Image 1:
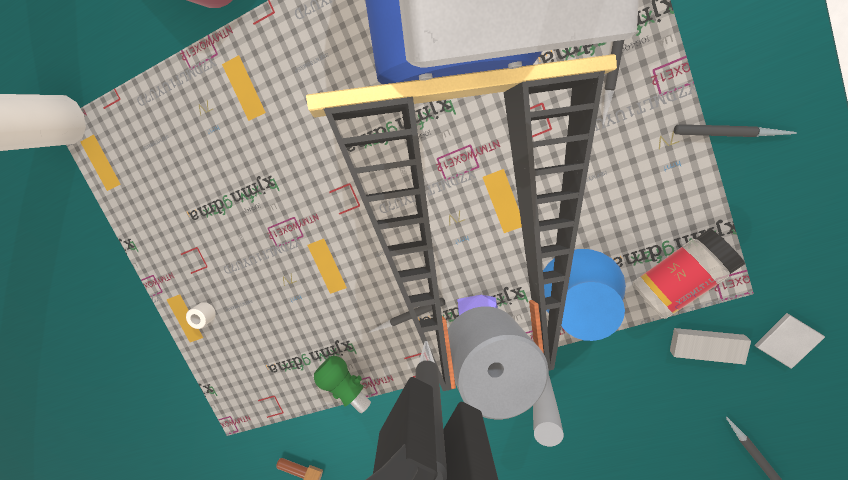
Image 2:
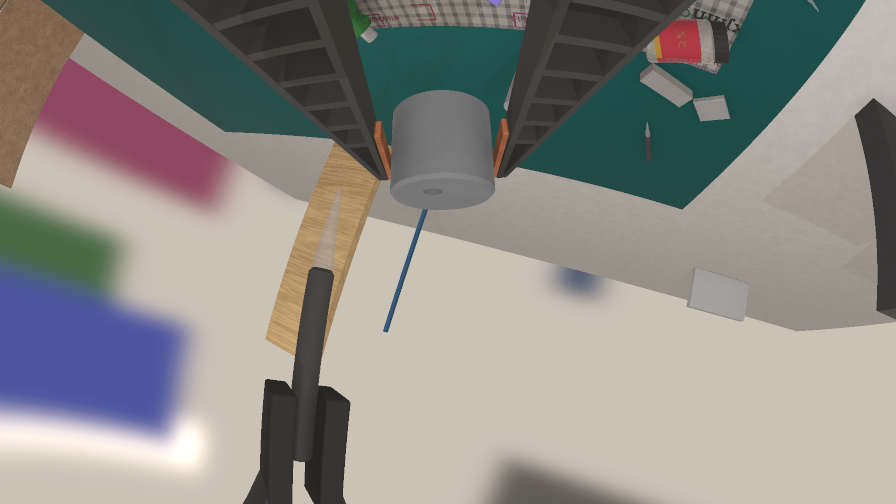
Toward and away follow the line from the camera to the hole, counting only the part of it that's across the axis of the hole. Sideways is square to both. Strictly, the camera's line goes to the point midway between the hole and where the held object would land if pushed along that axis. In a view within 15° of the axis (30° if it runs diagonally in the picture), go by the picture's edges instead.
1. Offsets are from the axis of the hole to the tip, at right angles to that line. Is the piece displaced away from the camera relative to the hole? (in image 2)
No

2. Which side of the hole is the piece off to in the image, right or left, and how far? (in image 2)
Left, 30.9 mm

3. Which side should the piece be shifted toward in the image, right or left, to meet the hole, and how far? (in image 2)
Right, 30.9 mm

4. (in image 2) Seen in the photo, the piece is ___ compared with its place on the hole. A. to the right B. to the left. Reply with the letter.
B

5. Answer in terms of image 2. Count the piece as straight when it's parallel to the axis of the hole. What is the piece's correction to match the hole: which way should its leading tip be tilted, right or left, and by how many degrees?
Left, 9 degrees

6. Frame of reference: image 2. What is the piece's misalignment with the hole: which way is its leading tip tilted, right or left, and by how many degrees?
Right, 9 degrees

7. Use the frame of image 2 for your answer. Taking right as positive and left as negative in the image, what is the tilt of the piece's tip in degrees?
9°

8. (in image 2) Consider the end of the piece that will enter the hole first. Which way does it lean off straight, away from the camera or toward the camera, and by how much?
Away from the camera, 4°

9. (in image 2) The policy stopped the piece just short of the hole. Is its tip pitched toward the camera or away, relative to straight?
Its tip is pitched away from the camera.
